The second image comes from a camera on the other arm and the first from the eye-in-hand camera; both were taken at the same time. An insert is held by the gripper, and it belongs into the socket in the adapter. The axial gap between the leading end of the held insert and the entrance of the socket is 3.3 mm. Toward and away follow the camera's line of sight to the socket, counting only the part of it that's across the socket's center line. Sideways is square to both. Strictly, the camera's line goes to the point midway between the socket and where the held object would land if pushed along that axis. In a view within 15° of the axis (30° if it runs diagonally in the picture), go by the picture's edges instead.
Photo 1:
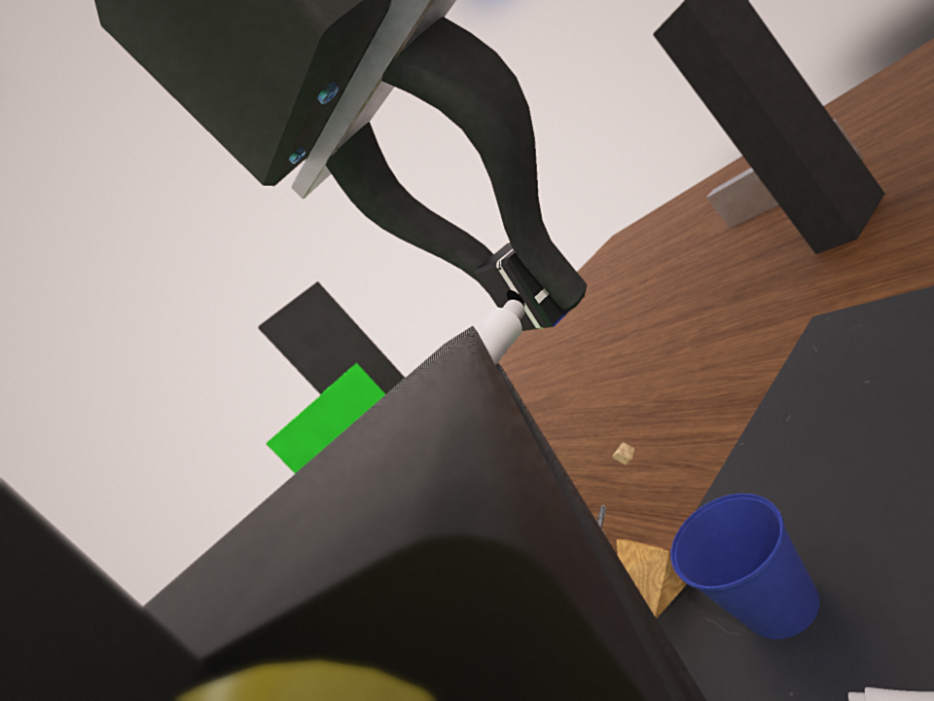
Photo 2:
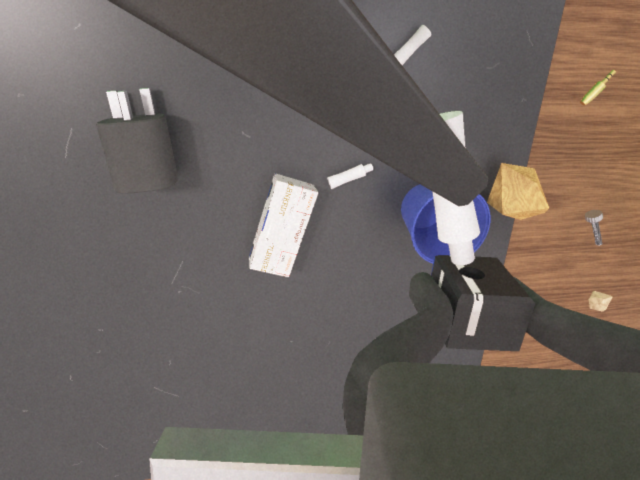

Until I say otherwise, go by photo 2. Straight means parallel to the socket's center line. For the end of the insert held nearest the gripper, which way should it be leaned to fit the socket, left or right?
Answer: right
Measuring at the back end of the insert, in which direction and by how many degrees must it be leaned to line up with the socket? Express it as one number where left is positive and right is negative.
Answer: -18°
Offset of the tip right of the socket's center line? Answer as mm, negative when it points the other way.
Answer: -2.9
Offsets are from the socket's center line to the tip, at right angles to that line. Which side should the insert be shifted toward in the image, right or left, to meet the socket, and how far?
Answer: Right, 2.9 mm
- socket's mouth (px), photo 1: (515, 299)
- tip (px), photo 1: (515, 308)
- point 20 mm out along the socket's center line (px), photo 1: (467, 342)
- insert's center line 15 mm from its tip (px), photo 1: (492, 340)
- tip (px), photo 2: (463, 259)
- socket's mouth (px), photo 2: (471, 272)
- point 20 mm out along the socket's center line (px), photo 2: (489, 202)
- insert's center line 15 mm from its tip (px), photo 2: (454, 208)
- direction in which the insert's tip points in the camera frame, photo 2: [0.28, 0.88, 0.38]
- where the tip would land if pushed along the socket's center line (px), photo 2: (460, 270)
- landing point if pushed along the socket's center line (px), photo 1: (523, 301)
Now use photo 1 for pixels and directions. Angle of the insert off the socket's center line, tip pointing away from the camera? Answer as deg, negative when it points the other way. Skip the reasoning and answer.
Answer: 18
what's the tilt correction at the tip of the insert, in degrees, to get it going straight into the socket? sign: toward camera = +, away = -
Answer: +18°
